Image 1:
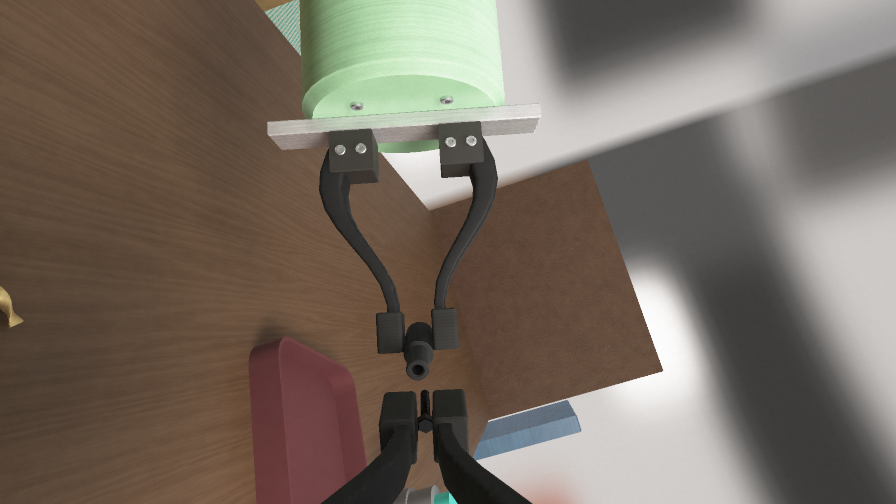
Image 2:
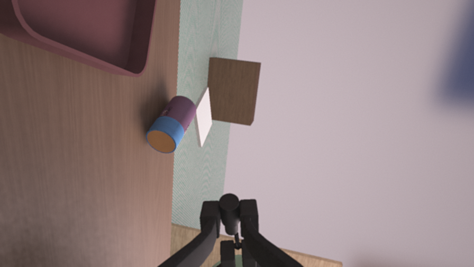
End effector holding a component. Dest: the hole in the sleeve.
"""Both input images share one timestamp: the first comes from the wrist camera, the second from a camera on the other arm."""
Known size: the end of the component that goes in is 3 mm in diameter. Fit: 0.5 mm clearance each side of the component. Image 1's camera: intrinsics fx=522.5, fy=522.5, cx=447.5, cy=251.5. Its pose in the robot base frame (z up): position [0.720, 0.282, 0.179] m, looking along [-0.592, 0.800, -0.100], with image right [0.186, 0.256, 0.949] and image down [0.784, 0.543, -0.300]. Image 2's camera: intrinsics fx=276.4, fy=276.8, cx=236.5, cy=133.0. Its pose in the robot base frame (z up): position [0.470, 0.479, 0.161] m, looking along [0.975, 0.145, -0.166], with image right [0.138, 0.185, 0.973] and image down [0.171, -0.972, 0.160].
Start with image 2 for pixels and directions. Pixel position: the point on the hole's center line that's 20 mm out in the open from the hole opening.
(232,245)
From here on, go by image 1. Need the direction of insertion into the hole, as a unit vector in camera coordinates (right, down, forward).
[-0.03, -0.27, 0.96]
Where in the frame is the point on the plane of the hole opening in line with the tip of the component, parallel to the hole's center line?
(425,377)
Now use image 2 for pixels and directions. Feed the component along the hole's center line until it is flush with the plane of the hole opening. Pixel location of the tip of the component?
(235,225)
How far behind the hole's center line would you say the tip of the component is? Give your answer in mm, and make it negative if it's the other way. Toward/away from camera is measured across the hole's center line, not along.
2.8
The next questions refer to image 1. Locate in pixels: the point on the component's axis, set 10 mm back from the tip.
(425,410)
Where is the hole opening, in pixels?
(417,370)
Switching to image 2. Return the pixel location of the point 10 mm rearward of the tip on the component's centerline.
(237,240)
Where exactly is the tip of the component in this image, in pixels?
(236,233)
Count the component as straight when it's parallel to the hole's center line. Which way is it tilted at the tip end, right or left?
left
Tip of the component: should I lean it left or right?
Right.
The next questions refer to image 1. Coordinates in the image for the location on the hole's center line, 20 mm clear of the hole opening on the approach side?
(415,402)
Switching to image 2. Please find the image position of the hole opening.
(231,229)
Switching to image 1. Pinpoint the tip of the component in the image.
(425,393)
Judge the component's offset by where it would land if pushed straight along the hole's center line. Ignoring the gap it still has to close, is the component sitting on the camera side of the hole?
No
